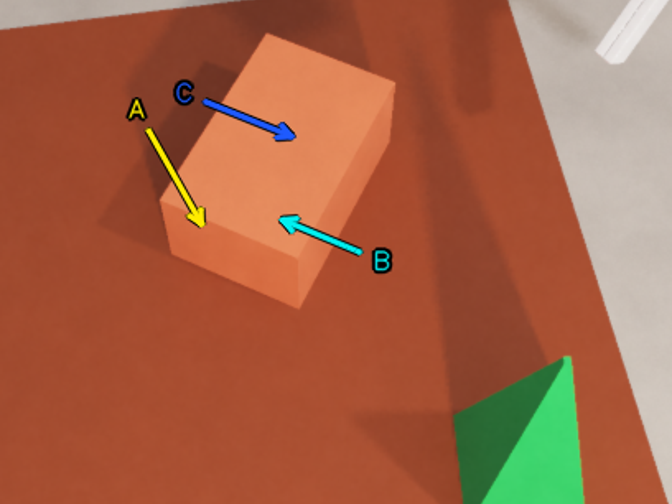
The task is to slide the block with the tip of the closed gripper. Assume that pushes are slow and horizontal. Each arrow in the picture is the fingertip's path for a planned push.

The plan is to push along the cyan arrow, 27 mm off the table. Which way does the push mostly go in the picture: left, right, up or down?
left

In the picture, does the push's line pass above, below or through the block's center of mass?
Below it

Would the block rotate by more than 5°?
Yes.
